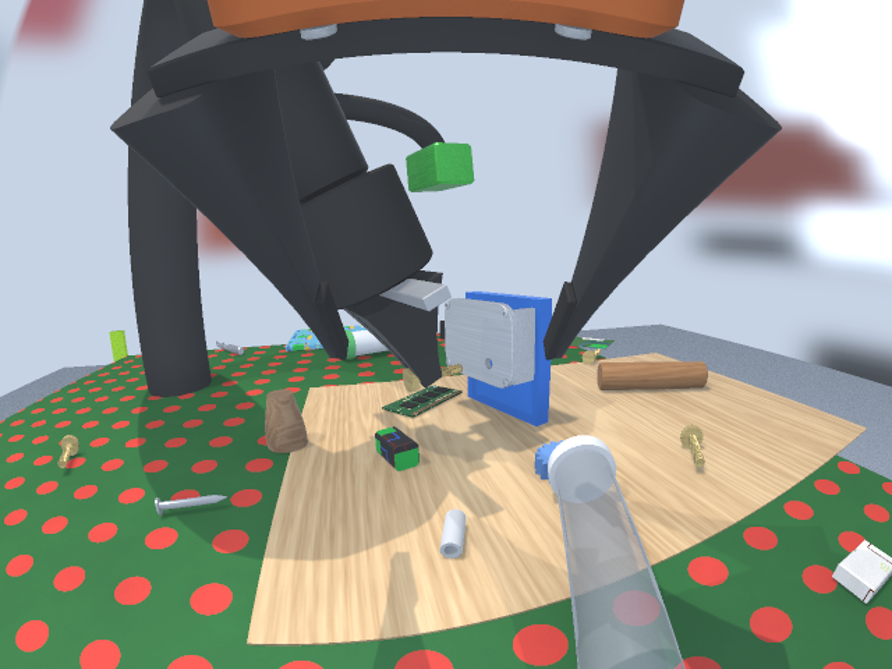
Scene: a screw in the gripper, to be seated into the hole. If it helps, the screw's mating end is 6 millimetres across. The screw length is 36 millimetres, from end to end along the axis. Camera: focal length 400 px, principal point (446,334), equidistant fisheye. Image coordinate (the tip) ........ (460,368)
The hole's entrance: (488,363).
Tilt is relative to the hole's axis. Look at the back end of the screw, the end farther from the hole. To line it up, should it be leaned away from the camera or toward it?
Toward it
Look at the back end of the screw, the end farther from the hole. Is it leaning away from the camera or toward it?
Away
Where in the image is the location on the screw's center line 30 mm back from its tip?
(416,378)
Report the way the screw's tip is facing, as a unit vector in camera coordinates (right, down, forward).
[0.88, -0.17, 0.45]
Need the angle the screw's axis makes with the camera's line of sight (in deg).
62°
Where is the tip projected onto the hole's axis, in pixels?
(460,369)
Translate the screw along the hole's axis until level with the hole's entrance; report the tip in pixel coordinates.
(488,362)
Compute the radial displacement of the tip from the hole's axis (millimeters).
1.0 mm
